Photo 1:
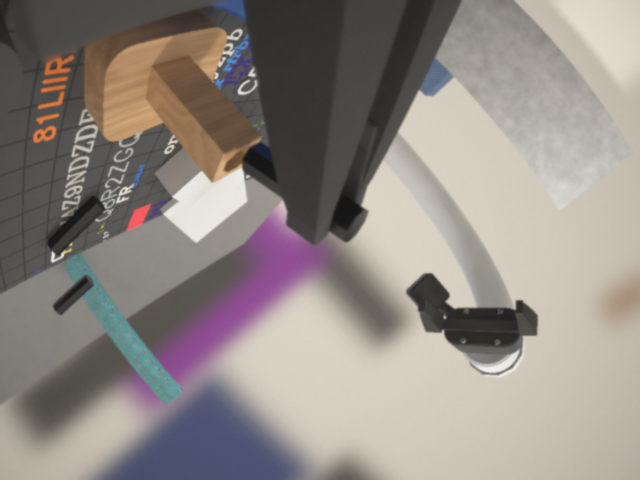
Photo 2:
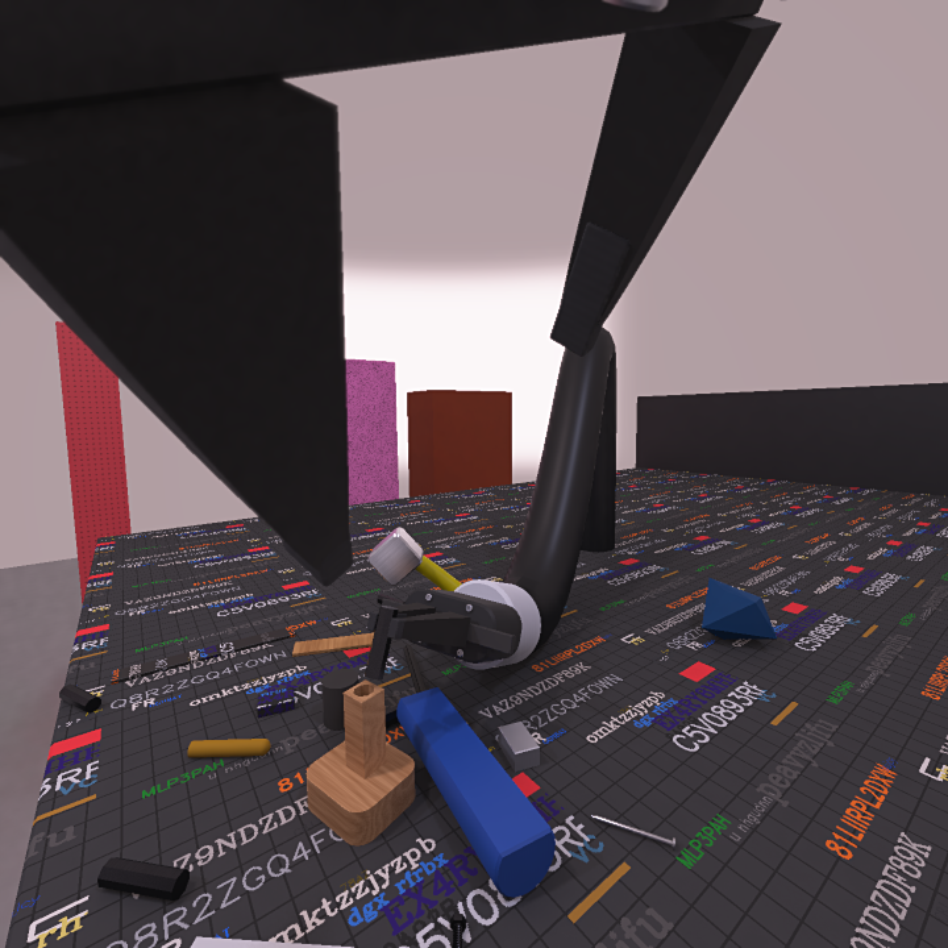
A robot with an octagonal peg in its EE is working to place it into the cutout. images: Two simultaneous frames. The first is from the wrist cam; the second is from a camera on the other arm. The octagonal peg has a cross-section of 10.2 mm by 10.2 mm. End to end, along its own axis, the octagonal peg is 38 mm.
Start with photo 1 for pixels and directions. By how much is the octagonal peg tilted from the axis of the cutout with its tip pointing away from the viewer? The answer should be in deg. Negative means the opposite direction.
18
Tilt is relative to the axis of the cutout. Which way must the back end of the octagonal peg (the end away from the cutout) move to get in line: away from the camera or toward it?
Away from the camera
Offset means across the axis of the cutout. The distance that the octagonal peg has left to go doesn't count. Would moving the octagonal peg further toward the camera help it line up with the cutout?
No
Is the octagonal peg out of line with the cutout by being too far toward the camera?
Yes
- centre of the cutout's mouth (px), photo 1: (237, 160)
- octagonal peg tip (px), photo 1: (254, 157)
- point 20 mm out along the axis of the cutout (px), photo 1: (276, 206)
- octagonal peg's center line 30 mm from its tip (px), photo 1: (331, 209)
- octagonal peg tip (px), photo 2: (373, 676)
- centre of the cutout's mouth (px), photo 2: (363, 690)
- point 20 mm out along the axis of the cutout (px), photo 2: (362, 656)
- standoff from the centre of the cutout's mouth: 4.9 mm
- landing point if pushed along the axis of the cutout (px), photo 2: (373, 684)
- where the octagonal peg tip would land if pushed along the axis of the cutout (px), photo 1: (244, 146)
